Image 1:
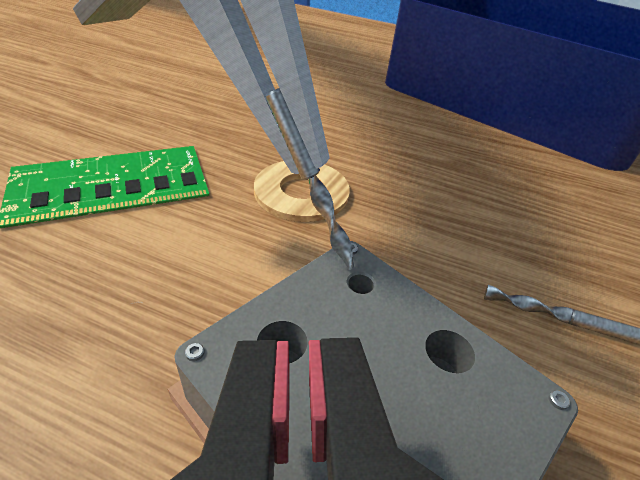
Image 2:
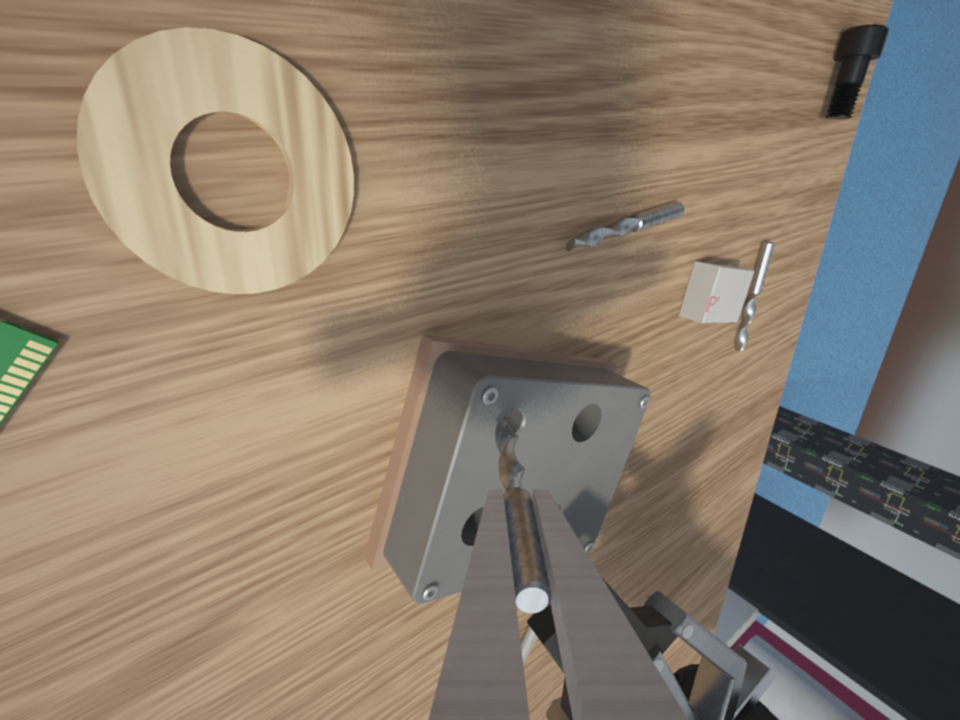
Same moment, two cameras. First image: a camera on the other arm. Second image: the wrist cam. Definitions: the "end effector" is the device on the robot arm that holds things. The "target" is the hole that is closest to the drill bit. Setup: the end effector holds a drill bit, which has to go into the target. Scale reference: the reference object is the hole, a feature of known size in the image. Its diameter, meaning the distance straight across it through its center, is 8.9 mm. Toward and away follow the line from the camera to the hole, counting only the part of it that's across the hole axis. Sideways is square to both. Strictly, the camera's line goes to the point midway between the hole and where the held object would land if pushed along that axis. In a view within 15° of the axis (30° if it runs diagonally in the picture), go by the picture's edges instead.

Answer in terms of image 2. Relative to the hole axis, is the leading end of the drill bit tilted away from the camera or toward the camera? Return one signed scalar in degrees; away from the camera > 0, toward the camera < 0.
30
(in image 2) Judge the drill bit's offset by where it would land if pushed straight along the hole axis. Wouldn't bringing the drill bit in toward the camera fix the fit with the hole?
No
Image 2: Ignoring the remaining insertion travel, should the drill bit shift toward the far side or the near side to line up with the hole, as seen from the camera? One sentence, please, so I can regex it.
It should shift toward the far side.
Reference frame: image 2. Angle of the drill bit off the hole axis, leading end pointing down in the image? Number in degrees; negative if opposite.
-19
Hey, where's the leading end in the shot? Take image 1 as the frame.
(350, 265)
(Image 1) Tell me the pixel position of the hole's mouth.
(361, 282)
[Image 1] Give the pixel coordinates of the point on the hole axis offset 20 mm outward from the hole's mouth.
(370, 240)
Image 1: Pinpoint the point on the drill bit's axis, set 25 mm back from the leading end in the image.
(322, 201)
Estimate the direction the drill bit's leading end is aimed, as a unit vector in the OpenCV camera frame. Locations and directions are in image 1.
[0.39, 0.86, 0.33]
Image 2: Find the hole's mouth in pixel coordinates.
(513, 423)
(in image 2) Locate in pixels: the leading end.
(505, 427)
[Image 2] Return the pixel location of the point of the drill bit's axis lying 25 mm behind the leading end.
(512, 474)
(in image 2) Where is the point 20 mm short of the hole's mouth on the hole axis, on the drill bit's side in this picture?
(559, 456)
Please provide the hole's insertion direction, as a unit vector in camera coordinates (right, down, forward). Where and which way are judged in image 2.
[-0.58, -0.34, 0.74]
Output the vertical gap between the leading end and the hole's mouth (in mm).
3
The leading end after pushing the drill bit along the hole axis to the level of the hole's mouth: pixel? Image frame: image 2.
(498, 422)
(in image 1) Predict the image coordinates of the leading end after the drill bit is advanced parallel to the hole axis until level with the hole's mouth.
(349, 271)
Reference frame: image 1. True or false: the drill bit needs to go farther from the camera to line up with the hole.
False
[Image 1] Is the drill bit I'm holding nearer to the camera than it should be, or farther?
It's farther than it should be.
